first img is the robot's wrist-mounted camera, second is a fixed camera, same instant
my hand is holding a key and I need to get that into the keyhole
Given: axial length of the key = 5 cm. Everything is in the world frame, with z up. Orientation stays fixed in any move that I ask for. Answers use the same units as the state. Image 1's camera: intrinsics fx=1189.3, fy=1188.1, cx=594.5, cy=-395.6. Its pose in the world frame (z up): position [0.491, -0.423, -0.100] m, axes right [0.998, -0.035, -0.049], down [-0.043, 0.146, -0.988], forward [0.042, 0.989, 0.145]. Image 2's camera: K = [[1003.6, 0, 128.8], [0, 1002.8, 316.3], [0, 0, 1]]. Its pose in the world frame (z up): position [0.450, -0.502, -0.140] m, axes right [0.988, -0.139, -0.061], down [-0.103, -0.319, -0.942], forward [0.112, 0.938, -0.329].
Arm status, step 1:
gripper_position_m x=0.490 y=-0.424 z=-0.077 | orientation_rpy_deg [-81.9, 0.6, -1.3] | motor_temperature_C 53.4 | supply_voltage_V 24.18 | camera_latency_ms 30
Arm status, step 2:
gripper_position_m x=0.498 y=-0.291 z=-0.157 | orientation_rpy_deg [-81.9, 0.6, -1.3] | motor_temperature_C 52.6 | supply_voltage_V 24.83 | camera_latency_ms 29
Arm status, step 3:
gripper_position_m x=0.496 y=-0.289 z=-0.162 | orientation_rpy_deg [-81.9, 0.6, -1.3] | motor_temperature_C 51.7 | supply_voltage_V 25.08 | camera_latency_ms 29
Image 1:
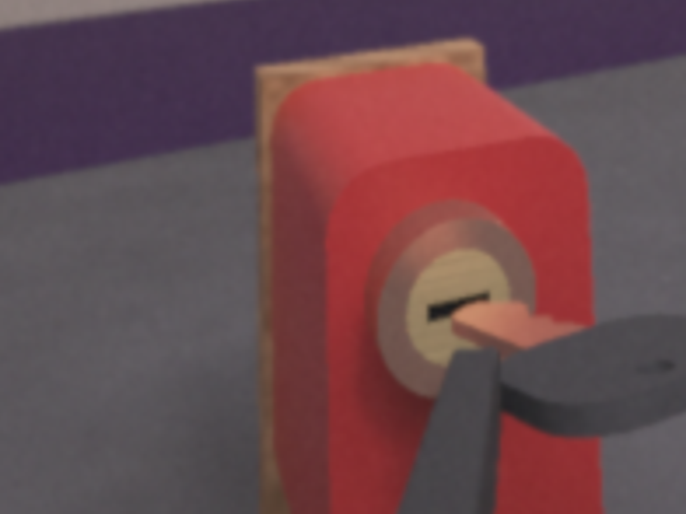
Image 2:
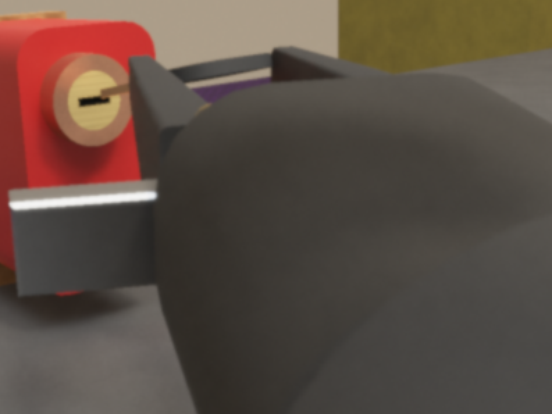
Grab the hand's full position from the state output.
x=0.496 y=-0.289 z=-0.162
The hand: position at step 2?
x=0.498 y=-0.291 z=-0.157
